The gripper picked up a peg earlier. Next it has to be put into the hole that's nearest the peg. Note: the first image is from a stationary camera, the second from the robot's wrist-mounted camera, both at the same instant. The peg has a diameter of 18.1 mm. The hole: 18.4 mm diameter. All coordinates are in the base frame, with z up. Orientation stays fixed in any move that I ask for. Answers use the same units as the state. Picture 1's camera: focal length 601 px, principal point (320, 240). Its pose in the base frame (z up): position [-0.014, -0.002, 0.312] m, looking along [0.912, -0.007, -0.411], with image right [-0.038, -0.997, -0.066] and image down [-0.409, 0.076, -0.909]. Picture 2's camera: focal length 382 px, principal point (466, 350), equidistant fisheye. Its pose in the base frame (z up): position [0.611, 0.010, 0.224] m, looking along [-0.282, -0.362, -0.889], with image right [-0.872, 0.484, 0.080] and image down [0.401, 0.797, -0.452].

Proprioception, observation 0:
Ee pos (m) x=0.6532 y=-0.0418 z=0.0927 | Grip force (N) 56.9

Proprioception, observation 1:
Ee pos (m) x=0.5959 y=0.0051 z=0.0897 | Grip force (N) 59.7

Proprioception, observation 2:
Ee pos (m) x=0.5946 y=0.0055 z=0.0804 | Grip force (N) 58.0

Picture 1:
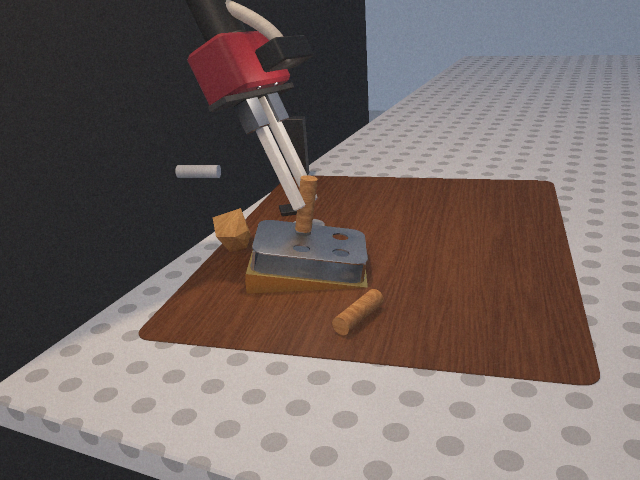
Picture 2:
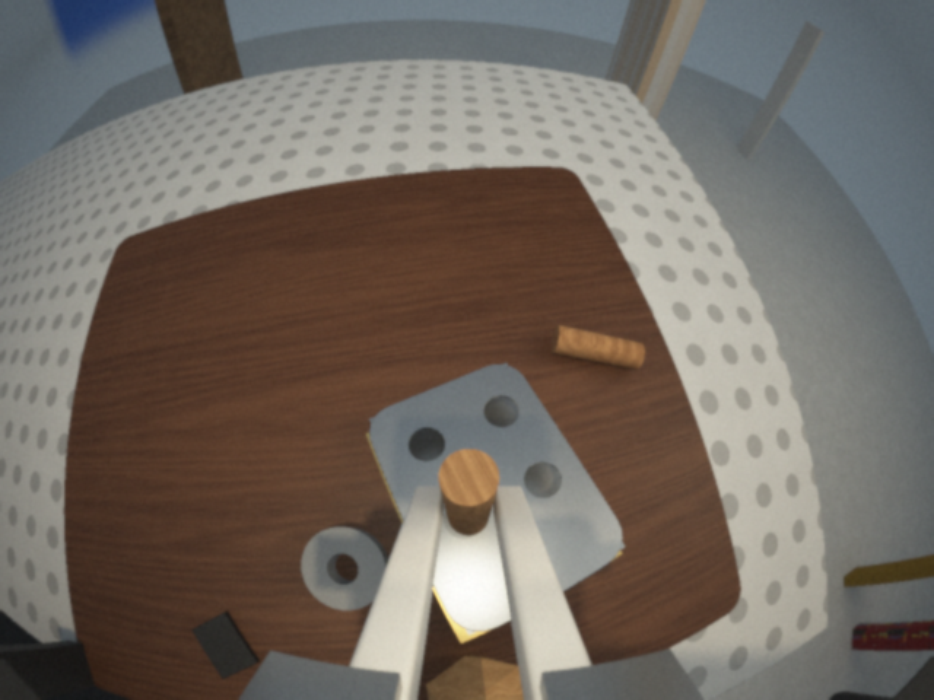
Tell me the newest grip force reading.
58.0 N

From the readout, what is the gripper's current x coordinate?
0.5946

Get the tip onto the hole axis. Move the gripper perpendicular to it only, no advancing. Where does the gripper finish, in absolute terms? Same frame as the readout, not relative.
x=0.5966 y=0.0051 z=0.0804

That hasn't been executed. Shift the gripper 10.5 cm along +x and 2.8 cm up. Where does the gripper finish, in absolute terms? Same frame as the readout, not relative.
x=0.6996 y=0.0055 z=0.1084
